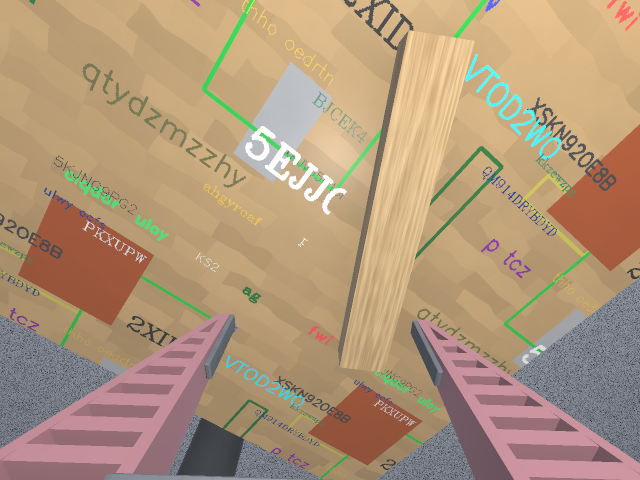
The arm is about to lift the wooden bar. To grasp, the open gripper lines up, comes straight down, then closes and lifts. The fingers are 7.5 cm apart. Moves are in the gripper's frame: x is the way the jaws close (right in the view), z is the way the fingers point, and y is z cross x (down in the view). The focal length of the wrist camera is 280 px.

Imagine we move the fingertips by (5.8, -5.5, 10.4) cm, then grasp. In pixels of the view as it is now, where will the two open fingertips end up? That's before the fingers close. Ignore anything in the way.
(354, 168) and (460, 171)

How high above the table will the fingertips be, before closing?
2.0 cm

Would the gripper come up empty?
No.

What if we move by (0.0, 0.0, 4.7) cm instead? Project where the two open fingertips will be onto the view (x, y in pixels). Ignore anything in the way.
(258, 271) and (387, 275)

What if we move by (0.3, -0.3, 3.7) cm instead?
(259, 274) and (397, 278)
